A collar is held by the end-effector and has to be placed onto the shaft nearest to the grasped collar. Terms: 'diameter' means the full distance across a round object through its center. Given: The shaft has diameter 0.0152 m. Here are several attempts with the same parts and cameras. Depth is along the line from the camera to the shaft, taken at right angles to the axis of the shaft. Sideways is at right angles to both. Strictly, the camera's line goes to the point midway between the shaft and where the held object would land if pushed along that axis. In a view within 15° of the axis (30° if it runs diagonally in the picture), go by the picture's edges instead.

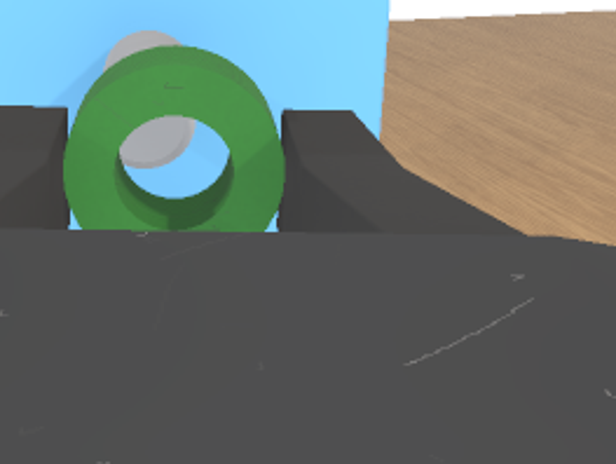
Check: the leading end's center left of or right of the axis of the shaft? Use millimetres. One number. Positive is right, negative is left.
4.6
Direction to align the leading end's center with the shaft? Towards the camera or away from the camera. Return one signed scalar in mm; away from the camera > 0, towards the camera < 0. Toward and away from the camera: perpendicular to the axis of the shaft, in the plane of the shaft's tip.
-1.8
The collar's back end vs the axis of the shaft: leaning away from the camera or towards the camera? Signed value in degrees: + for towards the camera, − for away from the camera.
1
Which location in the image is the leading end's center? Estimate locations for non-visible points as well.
(174, 145)
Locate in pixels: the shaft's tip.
(143, 122)
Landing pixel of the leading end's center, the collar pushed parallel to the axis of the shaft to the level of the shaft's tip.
(174, 136)

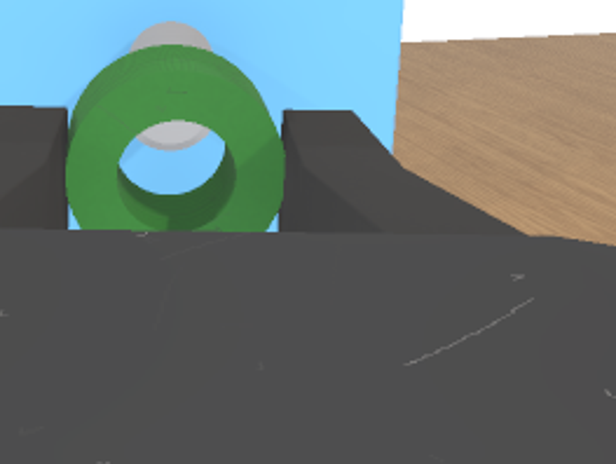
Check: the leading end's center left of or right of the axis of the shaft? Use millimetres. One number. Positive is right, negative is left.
0.1
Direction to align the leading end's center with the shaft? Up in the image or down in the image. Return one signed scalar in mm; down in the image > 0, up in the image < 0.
-2.7
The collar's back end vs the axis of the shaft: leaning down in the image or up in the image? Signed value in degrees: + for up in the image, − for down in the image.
-4
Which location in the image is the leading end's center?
(170, 143)
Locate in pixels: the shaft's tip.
(169, 105)
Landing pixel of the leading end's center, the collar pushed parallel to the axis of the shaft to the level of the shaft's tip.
(170, 123)

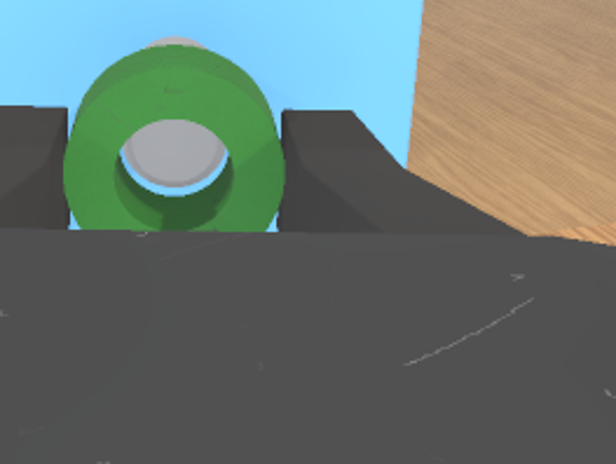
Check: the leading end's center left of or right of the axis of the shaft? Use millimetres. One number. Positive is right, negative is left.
0.0
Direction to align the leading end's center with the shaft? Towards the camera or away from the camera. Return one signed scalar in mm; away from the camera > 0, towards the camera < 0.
0.0
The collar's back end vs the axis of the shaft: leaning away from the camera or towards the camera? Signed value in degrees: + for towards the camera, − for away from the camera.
2
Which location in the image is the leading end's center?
(174, 144)
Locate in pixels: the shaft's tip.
(174, 142)
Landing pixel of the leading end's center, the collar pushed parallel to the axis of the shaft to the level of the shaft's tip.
(174, 142)

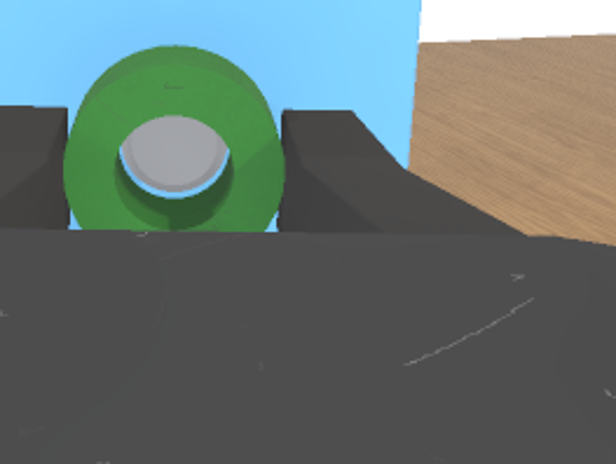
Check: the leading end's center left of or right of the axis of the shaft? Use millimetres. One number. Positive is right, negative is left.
0.0
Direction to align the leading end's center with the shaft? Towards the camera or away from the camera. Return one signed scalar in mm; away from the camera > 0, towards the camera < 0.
0.0
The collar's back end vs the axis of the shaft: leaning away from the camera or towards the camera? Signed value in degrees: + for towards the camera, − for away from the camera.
0
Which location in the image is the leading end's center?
(174, 145)
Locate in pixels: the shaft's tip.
(174, 144)
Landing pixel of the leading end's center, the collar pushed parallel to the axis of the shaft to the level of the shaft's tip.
(174, 144)

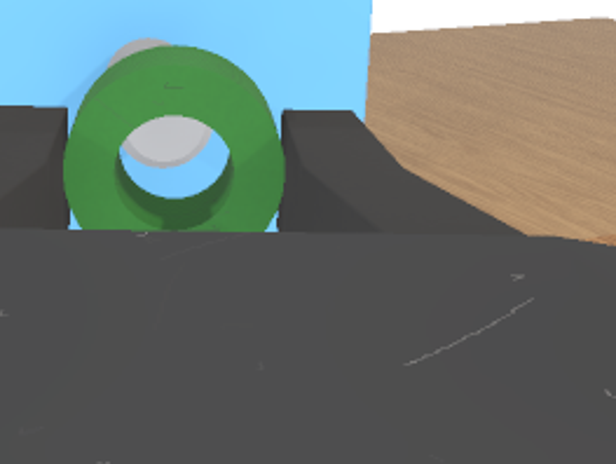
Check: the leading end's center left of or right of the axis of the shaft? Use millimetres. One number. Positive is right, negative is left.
-0.1
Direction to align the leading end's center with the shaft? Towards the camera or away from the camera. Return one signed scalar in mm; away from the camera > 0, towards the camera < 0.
-0.2
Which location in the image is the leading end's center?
(174, 145)
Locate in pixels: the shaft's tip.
(165, 123)
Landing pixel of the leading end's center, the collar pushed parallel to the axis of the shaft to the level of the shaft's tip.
(165, 124)

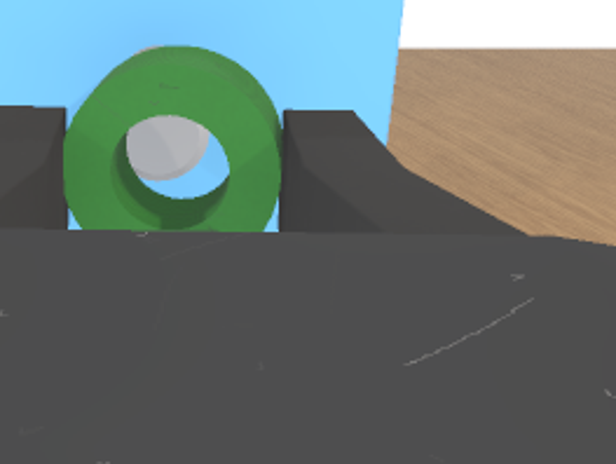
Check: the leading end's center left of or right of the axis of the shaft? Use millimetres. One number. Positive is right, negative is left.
3.4
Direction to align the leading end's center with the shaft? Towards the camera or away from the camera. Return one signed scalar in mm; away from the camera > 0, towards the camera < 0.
0.3
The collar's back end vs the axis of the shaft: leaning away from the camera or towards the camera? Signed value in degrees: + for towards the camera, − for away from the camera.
0
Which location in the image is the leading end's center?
(181, 146)
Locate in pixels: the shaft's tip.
(157, 135)
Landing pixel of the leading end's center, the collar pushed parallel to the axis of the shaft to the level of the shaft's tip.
(181, 134)

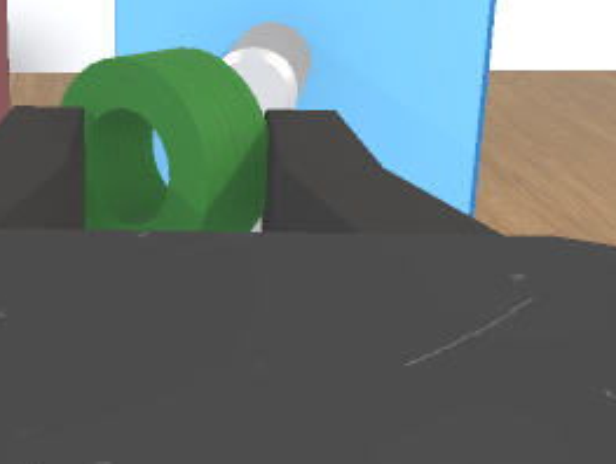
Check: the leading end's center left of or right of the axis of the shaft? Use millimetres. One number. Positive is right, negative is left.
-3.2
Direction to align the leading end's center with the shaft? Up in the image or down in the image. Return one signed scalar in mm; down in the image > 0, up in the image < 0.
0.1
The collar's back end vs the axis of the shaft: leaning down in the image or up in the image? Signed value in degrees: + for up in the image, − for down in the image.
2
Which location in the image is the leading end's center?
(192, 150)
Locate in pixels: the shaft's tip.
(252, 92)
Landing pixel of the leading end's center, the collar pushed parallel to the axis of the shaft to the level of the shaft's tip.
(233, 91)

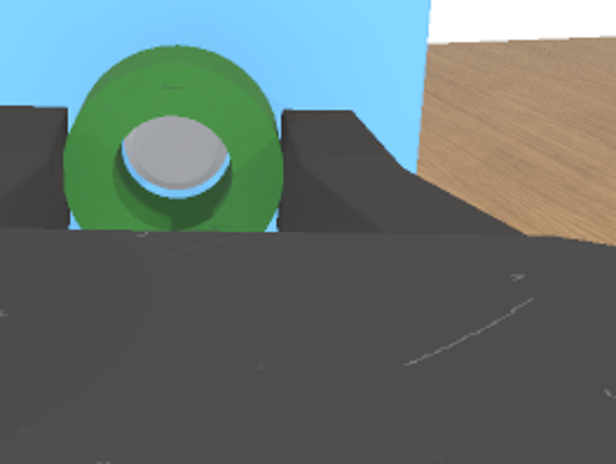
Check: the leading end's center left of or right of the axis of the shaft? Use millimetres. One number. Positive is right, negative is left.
0.1
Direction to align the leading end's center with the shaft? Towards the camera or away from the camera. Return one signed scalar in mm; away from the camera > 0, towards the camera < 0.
0.1
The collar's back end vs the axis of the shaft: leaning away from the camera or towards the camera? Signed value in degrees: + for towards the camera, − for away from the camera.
0
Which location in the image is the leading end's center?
(176, 145)
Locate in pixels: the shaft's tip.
(176, 143)
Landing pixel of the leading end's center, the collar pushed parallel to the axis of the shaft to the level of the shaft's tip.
(177, 142)
